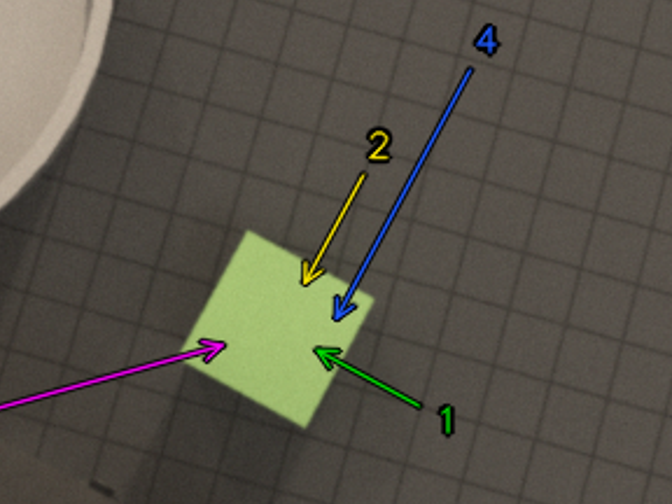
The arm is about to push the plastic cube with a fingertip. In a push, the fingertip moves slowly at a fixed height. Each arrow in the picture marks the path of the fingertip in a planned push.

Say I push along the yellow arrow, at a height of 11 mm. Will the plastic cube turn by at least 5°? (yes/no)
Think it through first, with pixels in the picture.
The push goes from [363, 174] to [305, 282].
In the picture, it goes mostly down.
The center of mass is at [279, 329].
The push's line passes through the center of mass.
Pushing down, through the center of mass, slides it with almost no turn.
Answer: no
